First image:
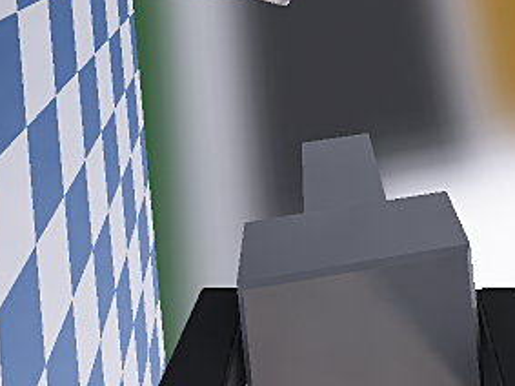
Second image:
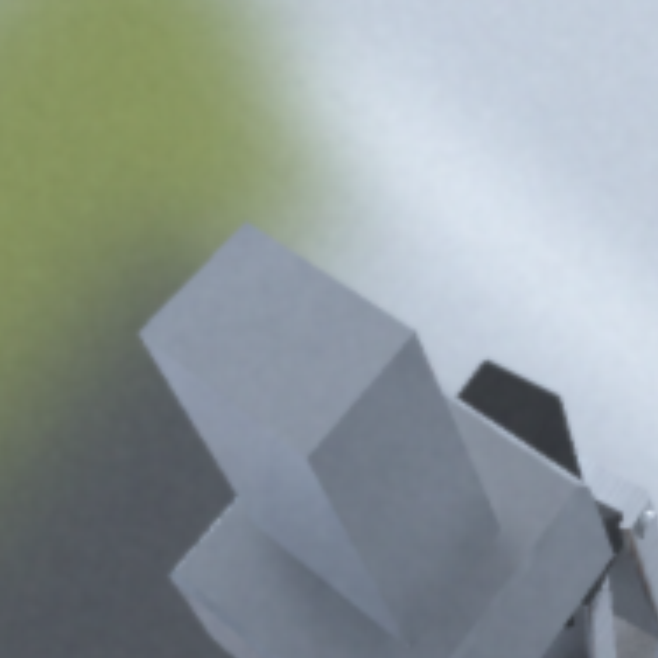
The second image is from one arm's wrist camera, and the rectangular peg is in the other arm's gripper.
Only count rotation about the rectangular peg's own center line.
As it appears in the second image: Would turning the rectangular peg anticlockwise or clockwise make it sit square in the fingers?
anticlockwise

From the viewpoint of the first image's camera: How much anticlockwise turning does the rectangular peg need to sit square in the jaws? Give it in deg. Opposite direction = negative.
-6

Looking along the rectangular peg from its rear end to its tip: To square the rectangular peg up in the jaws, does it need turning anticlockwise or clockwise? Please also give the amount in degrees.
6° clockwise
